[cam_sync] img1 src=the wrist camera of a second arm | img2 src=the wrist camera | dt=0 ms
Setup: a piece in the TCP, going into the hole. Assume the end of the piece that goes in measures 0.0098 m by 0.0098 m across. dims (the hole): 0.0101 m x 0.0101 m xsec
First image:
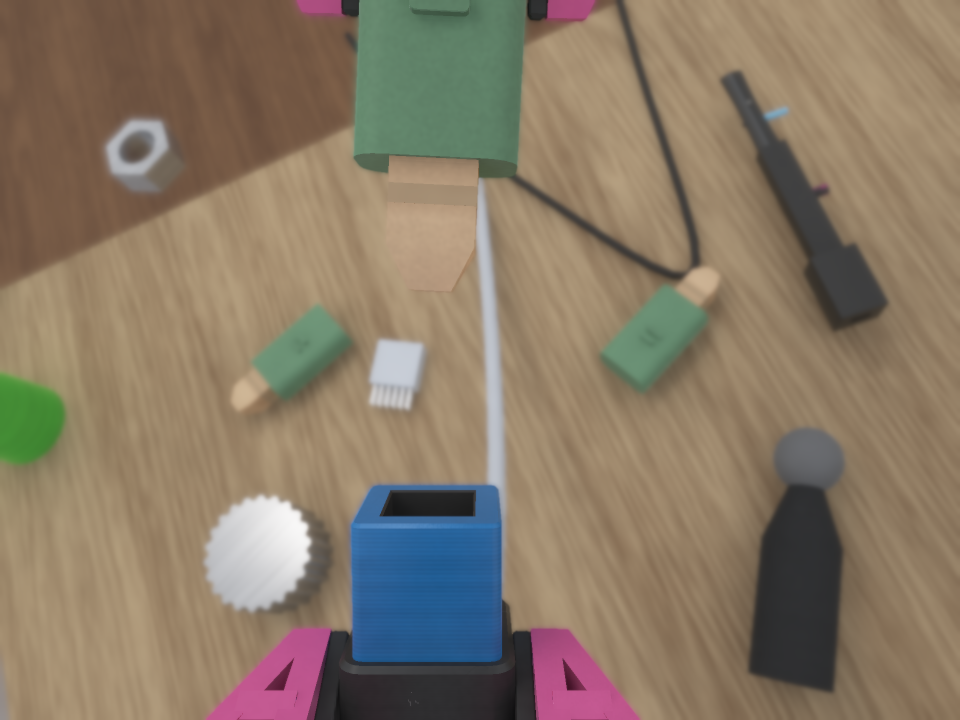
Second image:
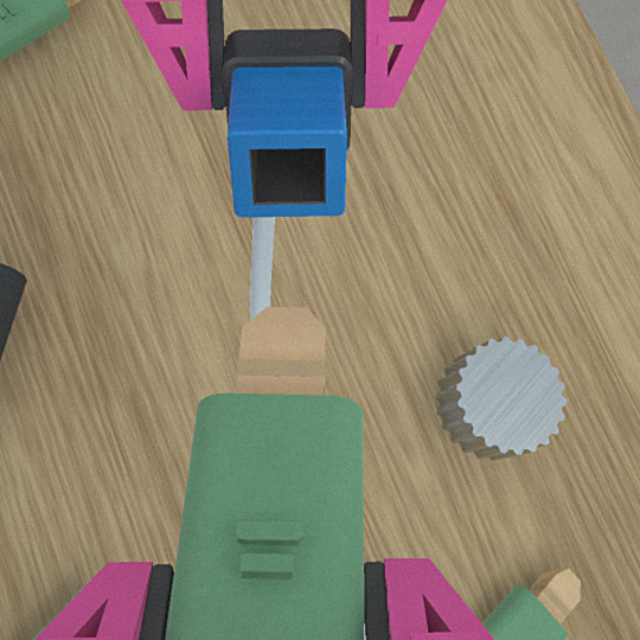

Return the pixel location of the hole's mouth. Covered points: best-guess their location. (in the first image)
(430, 502)
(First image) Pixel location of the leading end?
(430, 291)
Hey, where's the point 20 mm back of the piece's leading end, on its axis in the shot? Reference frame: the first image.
(438, 117)
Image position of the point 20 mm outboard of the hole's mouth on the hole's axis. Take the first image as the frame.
(429, 333)
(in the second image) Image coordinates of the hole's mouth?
(288, 177)
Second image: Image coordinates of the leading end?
(287, 319)
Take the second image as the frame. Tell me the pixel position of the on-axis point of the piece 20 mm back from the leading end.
(277, 466)
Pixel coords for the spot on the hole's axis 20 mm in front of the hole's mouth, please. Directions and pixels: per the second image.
(287, 281)
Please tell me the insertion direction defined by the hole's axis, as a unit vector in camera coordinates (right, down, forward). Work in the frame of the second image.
[-0.03, -0.70, 0.71]
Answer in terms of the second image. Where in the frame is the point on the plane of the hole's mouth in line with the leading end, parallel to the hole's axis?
(287, 185)
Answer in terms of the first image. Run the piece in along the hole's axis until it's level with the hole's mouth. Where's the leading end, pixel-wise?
(432, 498)
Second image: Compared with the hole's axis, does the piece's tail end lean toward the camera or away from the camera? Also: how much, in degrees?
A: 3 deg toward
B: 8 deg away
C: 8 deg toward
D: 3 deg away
D
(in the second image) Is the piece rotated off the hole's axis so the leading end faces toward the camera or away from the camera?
toward
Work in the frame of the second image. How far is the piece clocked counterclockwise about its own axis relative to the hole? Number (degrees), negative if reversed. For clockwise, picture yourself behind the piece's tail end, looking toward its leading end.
0
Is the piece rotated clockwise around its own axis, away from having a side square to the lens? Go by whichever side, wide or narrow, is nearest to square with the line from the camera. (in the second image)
no
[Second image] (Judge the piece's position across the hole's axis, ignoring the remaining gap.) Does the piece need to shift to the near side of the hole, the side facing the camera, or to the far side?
near
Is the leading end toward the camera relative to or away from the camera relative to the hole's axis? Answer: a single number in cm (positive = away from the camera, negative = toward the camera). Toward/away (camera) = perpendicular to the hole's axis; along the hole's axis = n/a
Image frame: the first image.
0.16
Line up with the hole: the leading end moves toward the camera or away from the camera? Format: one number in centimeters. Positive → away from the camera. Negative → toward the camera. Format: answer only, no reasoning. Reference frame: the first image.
-0.16
